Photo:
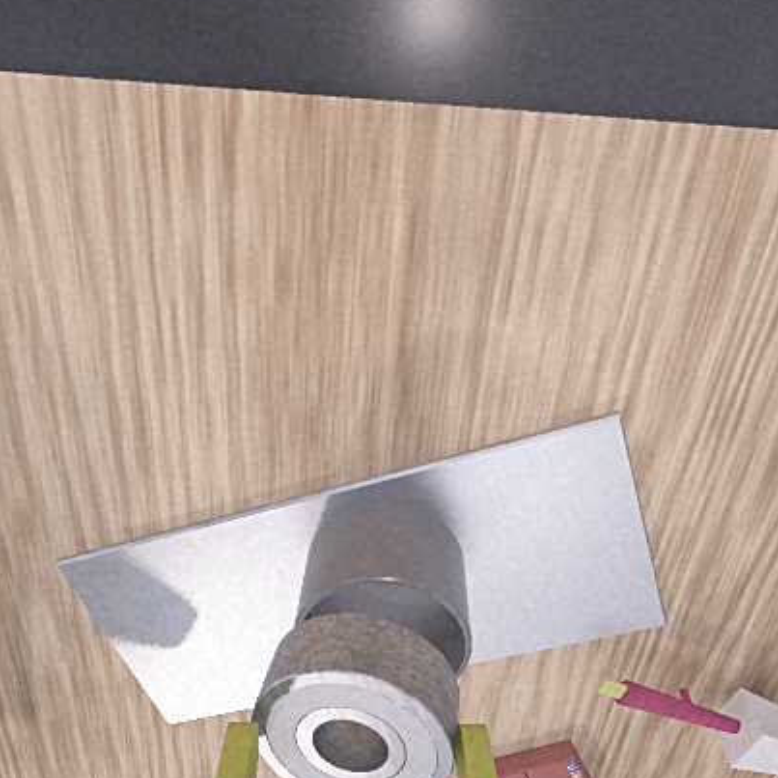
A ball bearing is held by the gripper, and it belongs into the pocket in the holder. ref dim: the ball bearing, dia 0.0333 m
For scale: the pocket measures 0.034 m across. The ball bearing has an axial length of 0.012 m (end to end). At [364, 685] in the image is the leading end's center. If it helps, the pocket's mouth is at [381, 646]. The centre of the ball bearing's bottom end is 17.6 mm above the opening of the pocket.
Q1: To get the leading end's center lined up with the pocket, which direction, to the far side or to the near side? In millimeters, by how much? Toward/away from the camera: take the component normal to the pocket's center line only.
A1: Far side, 9.9 mm
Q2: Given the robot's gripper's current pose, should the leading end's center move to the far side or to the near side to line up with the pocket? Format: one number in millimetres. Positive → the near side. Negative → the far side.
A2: -9.9
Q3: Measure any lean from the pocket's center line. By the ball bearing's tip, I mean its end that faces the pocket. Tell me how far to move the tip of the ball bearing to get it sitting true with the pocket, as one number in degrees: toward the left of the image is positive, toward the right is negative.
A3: 7°
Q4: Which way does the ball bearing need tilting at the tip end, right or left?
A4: Left
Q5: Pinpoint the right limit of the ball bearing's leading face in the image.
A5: [459, 702]
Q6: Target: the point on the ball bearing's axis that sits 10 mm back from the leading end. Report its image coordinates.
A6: [352, 735]
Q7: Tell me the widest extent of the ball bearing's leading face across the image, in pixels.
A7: 191 px
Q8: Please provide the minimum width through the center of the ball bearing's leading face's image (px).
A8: 129 px
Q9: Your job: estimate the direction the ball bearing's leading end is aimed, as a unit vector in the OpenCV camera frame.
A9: [0.19, -0.45, 0.88]
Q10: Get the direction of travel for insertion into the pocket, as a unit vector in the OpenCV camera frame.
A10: [0.06, -0.46, 0.89]
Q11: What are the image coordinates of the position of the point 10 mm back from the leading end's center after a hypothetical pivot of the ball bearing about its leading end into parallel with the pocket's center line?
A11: [360, 737]
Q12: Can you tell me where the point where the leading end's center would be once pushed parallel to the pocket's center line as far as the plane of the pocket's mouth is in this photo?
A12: [369, 609]
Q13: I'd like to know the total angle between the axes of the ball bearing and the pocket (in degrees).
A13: 7°
